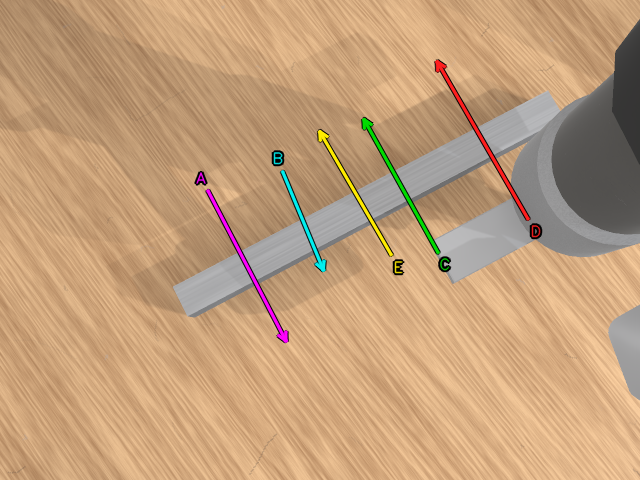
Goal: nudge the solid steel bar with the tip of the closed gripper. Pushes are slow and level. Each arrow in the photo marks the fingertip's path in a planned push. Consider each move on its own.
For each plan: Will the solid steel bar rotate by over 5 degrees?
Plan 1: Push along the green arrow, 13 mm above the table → Yes.
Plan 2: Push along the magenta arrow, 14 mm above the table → Yes.
